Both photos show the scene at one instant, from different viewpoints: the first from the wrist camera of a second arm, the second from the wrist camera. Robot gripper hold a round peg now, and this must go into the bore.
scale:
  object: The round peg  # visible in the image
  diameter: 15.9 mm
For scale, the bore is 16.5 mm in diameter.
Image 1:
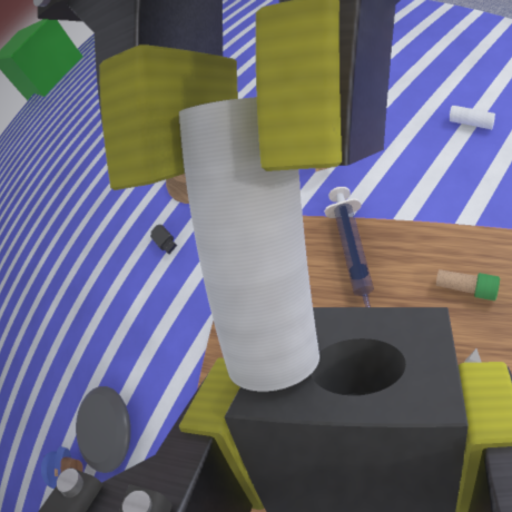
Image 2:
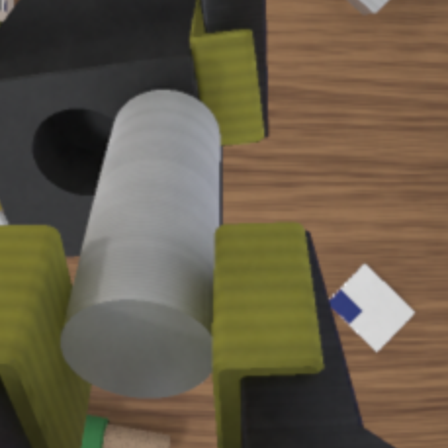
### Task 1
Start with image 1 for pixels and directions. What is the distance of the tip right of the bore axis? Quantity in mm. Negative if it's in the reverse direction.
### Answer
-14.2
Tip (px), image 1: (273, 361)
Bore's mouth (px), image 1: (357, 364)
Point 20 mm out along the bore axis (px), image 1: (348, 252)
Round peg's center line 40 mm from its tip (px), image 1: (237, 107)
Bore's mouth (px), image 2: (83, 154)
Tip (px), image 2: (166, 137)
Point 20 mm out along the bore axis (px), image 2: (57, 238)
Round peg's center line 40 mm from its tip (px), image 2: (138, 349)
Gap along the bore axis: 2.3 mm
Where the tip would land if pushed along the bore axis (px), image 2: (167, 129)
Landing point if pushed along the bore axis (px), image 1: (275, 371)

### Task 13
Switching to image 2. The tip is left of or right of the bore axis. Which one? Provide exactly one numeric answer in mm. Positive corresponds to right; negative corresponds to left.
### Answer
11.8

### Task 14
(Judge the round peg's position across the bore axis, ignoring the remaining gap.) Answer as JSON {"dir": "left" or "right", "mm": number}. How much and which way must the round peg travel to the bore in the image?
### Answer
{"dir": "left", "mm": 11.8}
